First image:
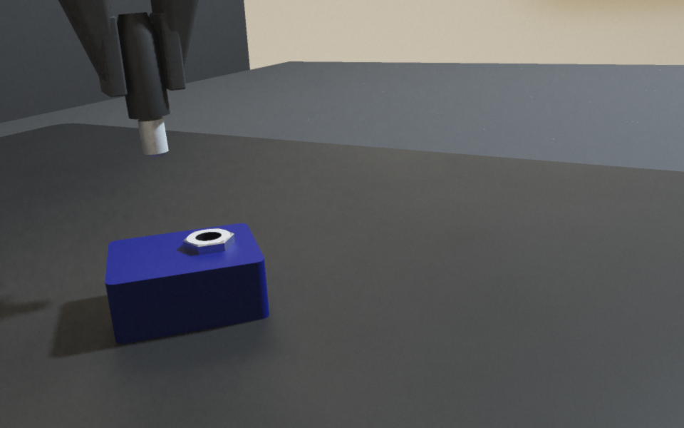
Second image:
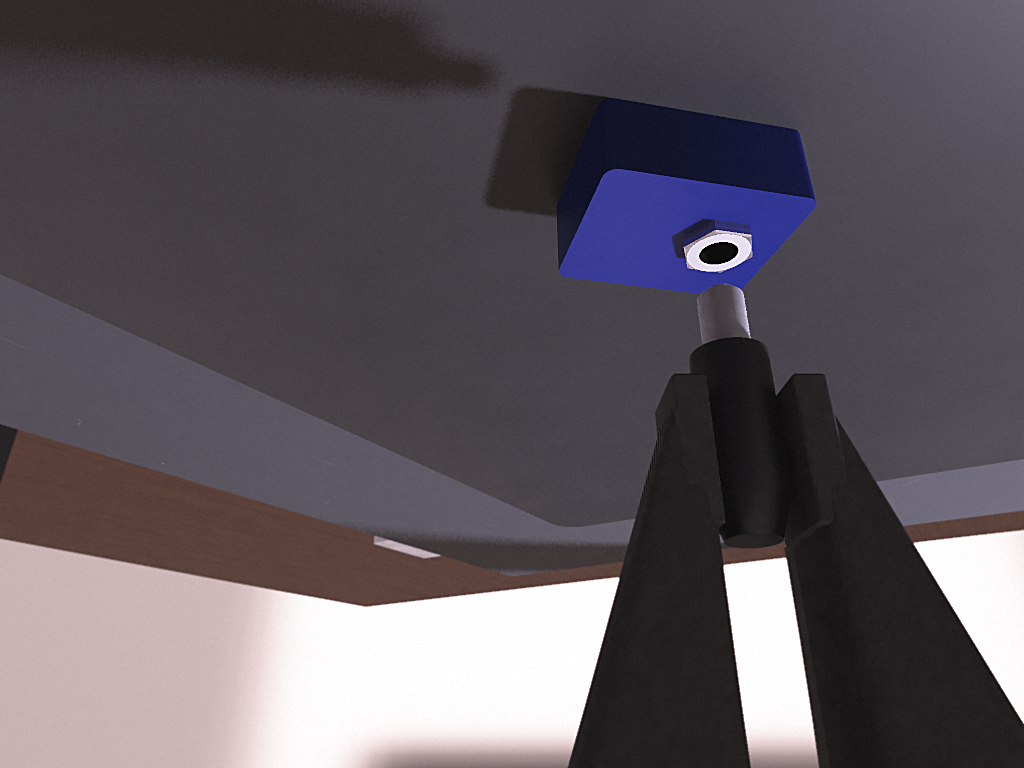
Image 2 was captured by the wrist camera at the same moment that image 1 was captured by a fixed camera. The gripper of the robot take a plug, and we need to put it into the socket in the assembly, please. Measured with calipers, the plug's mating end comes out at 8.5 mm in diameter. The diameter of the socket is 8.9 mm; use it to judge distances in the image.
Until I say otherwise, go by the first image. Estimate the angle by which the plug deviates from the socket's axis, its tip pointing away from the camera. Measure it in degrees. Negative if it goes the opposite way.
-1.4

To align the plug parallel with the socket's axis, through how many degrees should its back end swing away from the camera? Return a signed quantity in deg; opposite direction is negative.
-1.4

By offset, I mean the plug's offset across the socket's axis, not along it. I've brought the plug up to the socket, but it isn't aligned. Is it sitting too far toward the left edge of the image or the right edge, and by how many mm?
The left edge, 13.8 mm

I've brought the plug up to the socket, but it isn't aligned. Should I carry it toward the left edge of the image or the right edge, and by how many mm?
The right edge, 13.8 mm

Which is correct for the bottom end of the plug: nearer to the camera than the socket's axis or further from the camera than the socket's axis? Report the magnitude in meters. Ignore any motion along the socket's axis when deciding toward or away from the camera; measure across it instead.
further, 0.0194 m

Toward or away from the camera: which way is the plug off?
Away from the camera

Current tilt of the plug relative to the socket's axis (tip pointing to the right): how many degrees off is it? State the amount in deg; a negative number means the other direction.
1.6

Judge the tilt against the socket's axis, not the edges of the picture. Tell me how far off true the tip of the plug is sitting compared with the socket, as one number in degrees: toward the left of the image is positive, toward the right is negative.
-1.6°
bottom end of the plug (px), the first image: (156, 155)
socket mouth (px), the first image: (208, 236)
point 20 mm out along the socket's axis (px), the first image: (201, 179)
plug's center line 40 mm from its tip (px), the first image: (136, 37)
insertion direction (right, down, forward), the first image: [0.05, 0.95, 0.32]
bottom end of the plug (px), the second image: (719, 292)
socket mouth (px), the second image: (718, 253)
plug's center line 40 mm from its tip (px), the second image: (747, 495)
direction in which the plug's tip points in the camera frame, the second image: [0.02, -0.88, 0.47]
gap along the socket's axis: 0.0252 m
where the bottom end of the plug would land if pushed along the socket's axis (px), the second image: (703, 188)
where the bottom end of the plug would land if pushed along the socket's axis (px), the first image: (166, 223)
